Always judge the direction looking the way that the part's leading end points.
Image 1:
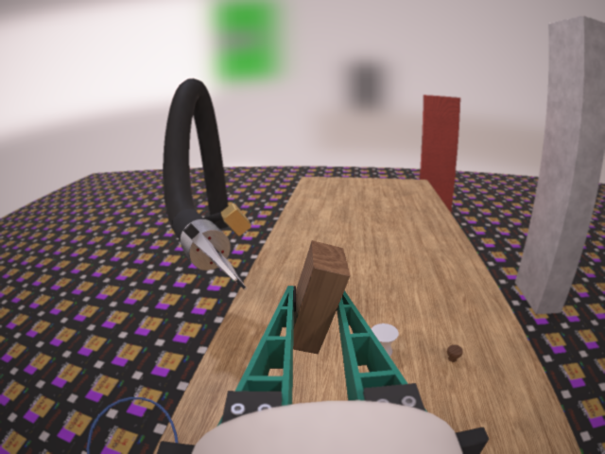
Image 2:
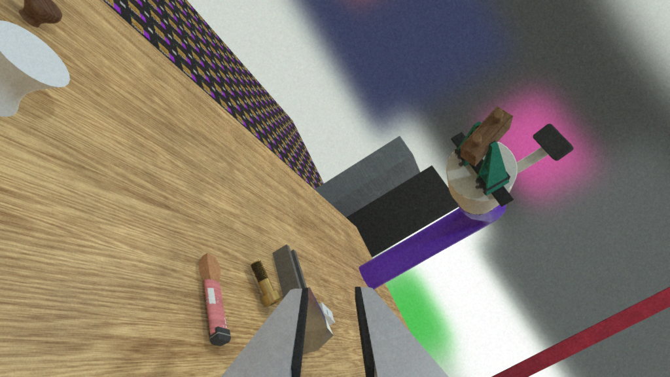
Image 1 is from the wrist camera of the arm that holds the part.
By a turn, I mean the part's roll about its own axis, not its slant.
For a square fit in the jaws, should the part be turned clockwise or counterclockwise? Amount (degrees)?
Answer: 17° counterclockwise
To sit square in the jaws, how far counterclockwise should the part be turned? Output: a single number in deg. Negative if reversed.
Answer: +17
